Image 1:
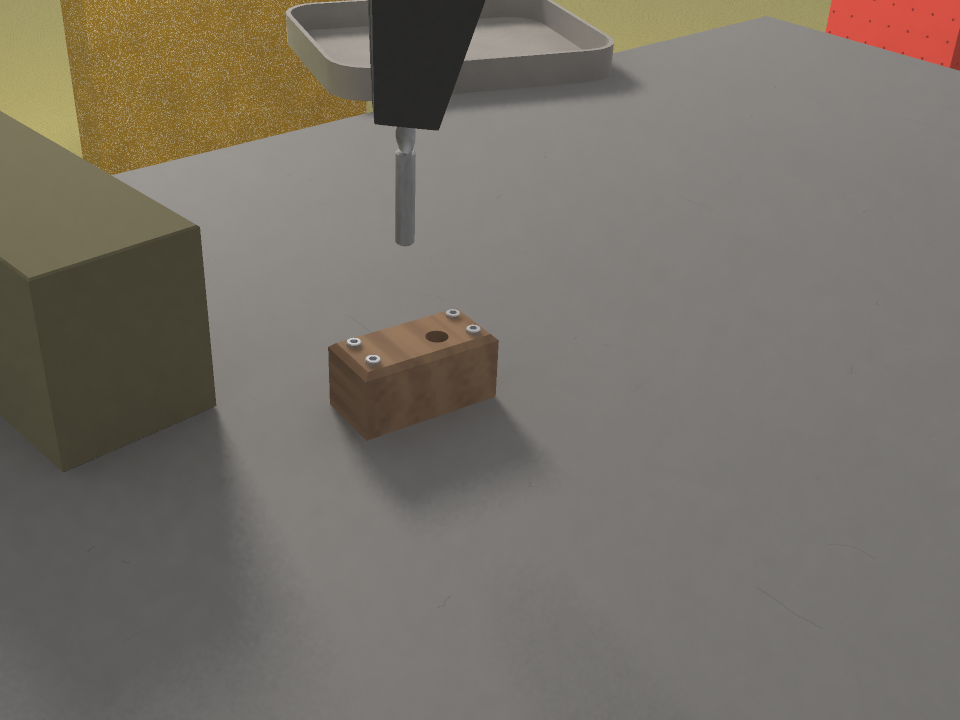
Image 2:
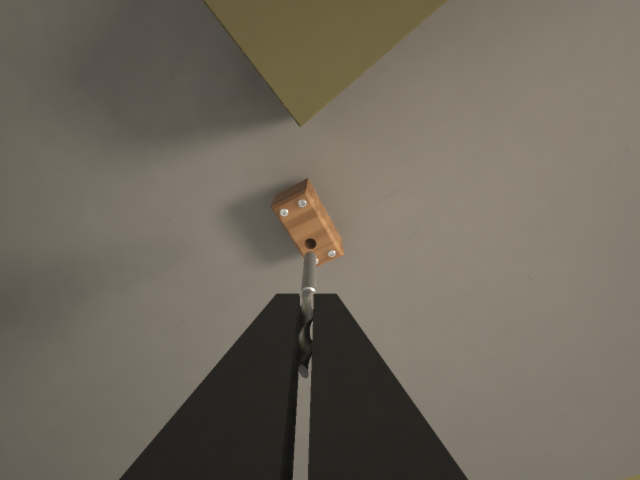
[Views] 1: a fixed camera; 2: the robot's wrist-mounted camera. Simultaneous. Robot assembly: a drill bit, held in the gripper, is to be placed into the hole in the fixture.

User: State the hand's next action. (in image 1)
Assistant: Move the drill bit 9.6 mm to the right. Then push it straight in.

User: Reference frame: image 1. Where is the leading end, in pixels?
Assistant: (404, 242)

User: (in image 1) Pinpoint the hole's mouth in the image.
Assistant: (436, 336)

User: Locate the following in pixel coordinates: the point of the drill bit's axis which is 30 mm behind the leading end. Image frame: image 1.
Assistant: (405, 140)

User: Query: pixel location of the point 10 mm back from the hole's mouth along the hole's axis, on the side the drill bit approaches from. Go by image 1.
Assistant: (437, 306)

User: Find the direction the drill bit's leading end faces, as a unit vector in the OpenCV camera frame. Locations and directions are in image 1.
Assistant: [-0.04, 0.85, 0.52]

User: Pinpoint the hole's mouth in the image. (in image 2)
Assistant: (310, 243)

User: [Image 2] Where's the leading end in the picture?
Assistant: (310, 256)

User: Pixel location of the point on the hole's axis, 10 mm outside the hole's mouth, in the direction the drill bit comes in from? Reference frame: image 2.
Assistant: (309, 252)

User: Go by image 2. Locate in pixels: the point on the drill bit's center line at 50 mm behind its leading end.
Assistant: (305, 341)

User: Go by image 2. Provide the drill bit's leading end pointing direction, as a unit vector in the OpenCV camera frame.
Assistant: [0.00, -0.46, 0.89]

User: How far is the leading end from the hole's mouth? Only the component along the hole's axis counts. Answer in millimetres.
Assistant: 30.0 mm

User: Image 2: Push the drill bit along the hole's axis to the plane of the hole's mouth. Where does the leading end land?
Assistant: (311, 228)

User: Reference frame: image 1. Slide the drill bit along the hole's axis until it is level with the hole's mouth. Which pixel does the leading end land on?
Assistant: (404, 335)

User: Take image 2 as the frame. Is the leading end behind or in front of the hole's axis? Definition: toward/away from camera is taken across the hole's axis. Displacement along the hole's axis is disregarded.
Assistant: In front
